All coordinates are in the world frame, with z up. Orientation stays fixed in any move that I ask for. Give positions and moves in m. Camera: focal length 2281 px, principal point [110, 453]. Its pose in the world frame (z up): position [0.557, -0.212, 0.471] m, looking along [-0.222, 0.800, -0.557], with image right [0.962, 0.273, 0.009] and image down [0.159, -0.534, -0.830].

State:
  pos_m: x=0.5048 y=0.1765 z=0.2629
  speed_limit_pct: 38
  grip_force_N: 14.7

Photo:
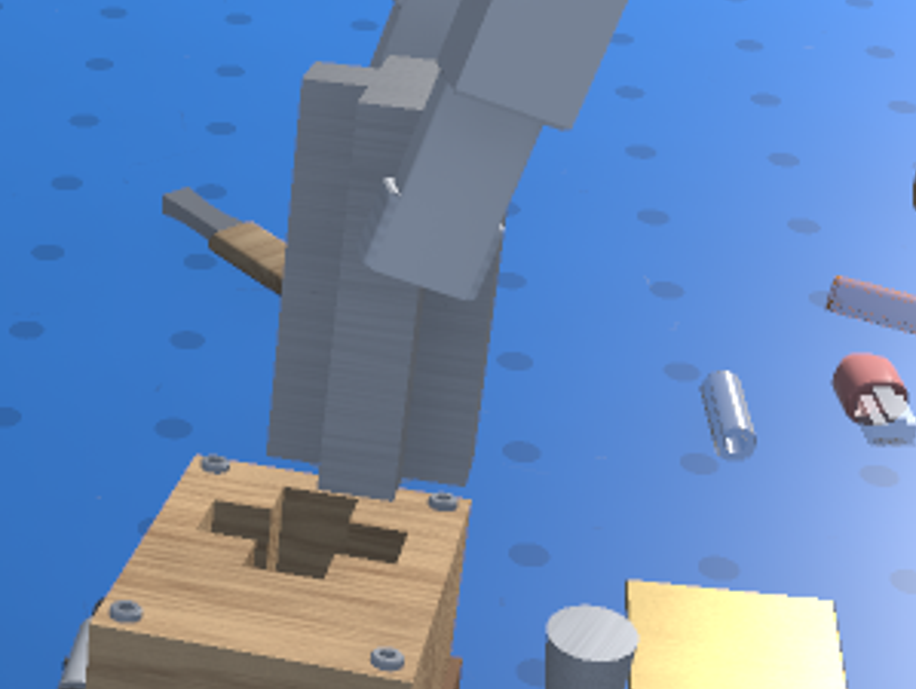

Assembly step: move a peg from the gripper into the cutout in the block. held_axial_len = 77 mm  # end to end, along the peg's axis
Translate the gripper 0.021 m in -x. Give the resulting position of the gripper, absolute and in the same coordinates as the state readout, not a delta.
x=0.4838 y=0.1765 z=0.2629

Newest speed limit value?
38%
